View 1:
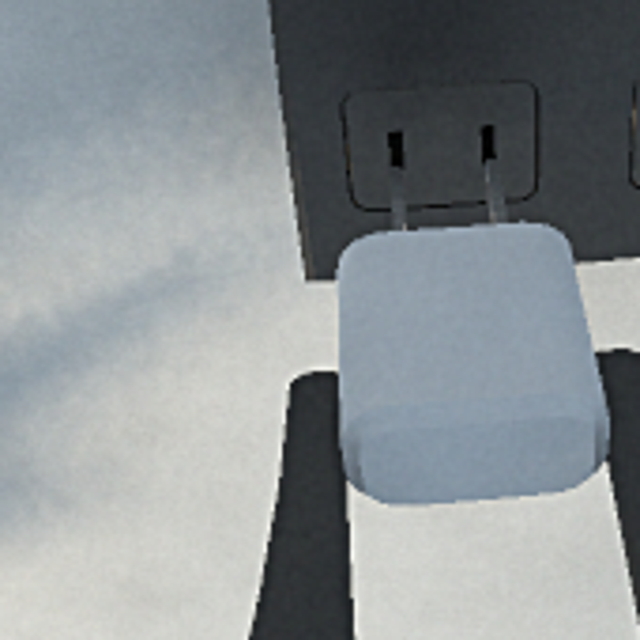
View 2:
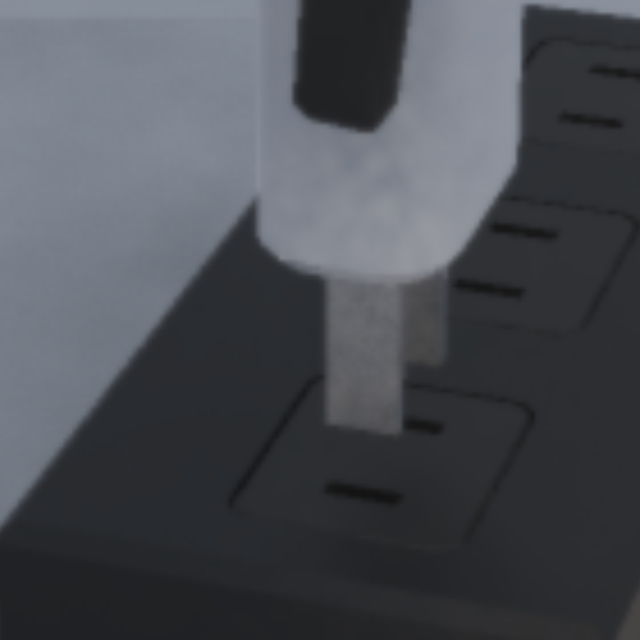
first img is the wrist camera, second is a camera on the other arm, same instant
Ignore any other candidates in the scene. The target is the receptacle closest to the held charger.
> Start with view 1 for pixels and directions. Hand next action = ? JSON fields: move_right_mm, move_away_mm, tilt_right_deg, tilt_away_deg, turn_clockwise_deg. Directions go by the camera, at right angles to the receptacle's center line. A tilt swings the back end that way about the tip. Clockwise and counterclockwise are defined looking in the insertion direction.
{"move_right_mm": 0.2, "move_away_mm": -0.1, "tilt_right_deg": 0, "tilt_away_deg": 0, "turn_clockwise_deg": 0}
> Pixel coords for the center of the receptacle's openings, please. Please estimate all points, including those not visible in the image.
(442, 148)
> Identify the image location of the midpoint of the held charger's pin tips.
(444, 179)
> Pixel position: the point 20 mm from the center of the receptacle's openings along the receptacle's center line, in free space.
(453, 246)
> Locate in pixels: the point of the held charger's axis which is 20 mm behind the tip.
(456, 283)
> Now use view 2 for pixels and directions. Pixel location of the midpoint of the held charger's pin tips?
(386, 394)
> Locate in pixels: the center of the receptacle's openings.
(384, 457)
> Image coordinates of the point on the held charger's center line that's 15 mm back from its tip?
(389, 241)
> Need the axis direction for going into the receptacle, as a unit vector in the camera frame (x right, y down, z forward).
[0.03, 0.85, 0.52]
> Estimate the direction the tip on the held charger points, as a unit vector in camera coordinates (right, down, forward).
[0.03, 0.85, 0.52]
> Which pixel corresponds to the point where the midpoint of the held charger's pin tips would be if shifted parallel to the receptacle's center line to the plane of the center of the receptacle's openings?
(385, 459)
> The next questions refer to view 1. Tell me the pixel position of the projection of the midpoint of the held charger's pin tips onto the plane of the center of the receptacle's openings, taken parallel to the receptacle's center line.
(441, 149)
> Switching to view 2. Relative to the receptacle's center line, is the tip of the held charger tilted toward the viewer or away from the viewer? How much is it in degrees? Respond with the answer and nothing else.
0°
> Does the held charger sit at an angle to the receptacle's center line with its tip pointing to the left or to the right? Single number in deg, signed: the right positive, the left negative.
0
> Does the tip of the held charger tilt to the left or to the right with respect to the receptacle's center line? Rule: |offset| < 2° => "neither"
neither
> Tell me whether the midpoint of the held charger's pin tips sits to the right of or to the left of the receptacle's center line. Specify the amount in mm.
0 mm
